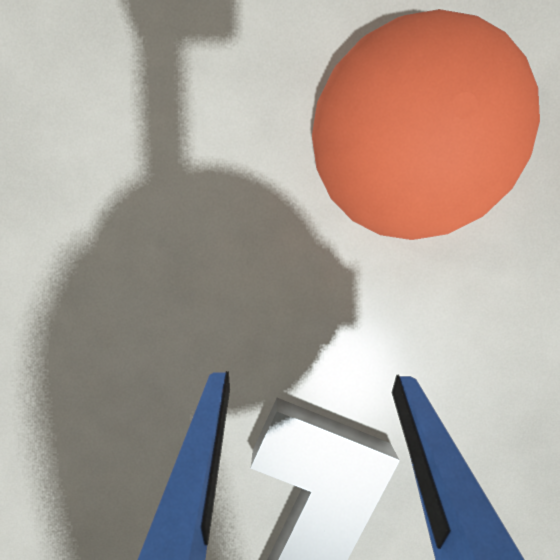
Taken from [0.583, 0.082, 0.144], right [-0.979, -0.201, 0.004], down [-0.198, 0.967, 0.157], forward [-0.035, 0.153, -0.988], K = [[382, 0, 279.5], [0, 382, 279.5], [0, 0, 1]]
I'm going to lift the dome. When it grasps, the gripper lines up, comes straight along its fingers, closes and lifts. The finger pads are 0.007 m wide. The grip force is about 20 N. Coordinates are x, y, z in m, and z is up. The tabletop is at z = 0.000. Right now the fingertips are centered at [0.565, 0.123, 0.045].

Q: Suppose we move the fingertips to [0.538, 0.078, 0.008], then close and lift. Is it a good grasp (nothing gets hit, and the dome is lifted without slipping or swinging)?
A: No

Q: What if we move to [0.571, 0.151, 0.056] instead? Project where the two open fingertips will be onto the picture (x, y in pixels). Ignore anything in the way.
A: [180, 497] and [356, 500]

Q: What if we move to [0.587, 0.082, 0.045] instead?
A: [174, 216] and [350, 220]

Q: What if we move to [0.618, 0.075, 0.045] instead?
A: [57, 161] and [237, 165]
